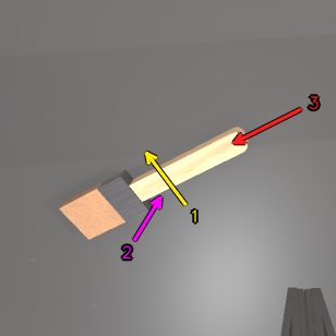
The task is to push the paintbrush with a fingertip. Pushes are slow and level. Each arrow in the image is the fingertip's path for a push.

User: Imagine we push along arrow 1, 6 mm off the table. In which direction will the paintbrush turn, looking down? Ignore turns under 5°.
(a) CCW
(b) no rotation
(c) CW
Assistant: a
